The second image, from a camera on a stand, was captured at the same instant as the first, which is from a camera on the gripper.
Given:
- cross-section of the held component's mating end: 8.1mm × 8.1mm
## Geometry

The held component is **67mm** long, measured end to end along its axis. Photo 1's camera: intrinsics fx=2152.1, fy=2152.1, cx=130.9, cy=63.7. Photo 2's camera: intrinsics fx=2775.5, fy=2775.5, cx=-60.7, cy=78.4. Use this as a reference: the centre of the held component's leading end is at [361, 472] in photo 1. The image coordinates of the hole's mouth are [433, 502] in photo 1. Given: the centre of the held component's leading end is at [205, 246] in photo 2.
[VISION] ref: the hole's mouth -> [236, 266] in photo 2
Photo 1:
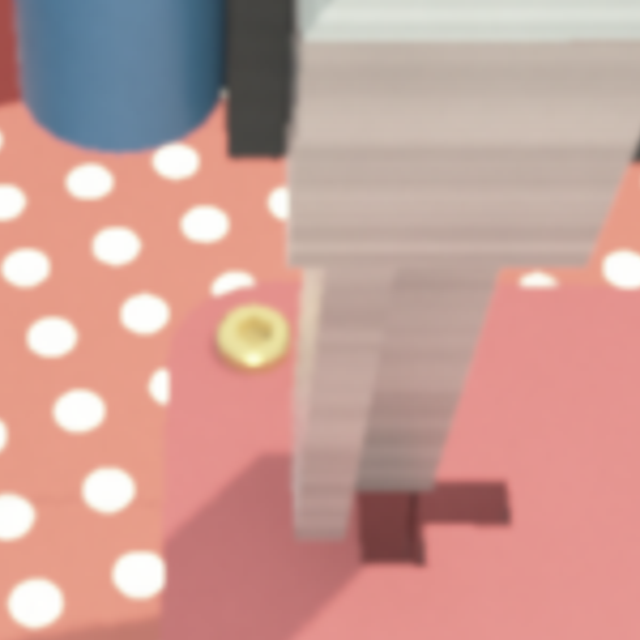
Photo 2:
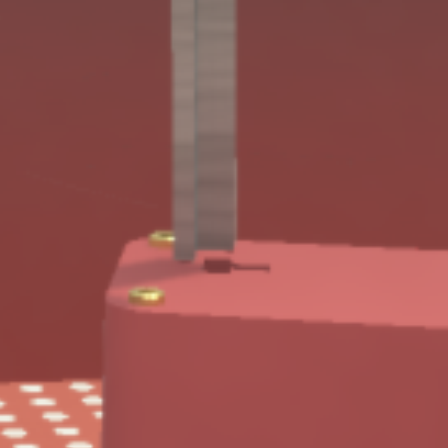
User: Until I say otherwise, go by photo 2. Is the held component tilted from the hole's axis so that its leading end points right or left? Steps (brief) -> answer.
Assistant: Leading end at [205, 246]
30 mm back along its center line: [204, 54]
If it were straight, that would be at [212, 30]
The difference has a component of 6.4 px left
At about 7.51 px/mm, that's 6.4 / 7.51 = 0.9 mm
Its upper end leans asin(0.9 / 30) = 2° that way, so its leading end points right
Answer: Right
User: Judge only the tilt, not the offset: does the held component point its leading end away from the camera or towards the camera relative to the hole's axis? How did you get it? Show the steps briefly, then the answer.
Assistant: If it were straight, the held component would be seen about 78° from end-on
It's seen about 57° from end-on
Its upper end leans 78 - 57 = 21° towards the camera, so its leading end points away from the camera
Answer: Away
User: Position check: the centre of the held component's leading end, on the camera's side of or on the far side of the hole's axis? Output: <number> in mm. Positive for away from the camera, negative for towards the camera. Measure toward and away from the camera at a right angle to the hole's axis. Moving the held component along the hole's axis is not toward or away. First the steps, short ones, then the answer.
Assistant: Photo 2: leading end at [205, 246], hole at [236, 266]
Photo 1: leading end at [361, 472], hole at [433, 502]
Let g be the gap along the axis, d the offset away from photo 2's camera, and s the offset to the right in photo 2
s ≈ -4.4 mm
In photo 2 it looks 2.6 mm out along the axis: 0.98 g + 0.22 d = 2.6
In photo 1 it looks 1.0 mm out along the axis: 0.59 g + 0.79 d + 0.18 s = 1.0
Solving: g = 2.6 mm, d = 0.3 mm
Answer: 0.3
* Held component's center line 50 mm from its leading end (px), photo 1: [435, 104]
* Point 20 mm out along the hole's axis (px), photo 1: [463, 277]
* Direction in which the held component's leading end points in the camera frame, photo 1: [0.04, 0.45, 0.89]
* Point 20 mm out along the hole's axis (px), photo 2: [241, 122]
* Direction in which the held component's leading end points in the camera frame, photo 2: [0.05, 0.87, 0.48]
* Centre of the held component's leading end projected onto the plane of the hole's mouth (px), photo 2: [204, 264]
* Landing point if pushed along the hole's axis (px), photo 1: [359, 498]
